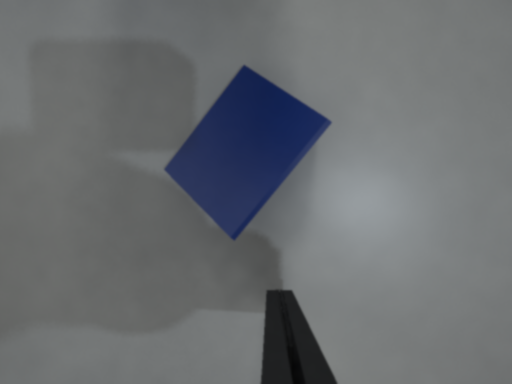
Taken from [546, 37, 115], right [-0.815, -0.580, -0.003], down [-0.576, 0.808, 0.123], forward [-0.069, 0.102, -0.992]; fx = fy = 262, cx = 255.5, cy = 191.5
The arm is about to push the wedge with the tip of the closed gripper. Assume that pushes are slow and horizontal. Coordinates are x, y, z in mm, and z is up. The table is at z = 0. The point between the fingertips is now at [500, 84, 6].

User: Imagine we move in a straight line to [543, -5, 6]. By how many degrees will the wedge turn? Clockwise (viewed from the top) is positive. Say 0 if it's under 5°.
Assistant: -19
